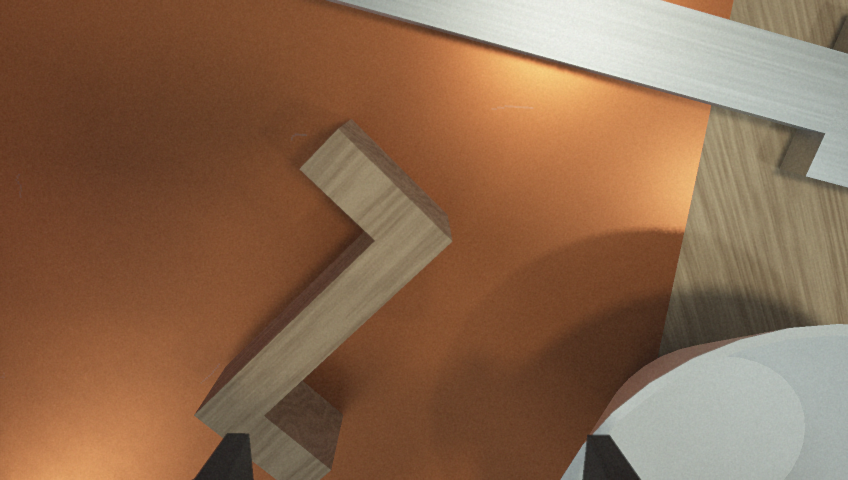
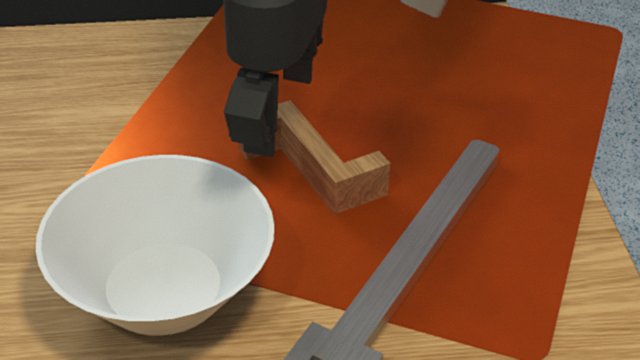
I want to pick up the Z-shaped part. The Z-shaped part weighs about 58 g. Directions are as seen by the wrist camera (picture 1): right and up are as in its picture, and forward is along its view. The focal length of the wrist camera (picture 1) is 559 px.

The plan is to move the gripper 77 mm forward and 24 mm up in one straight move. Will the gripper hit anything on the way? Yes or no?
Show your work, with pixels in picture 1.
Path of the gripper's tip: (418, 469) to (419, 328)
Height above the table: 80 mm to -1 mm
After 28 mm, a finger hits the bowl at (586, 446).
Answer: Yes
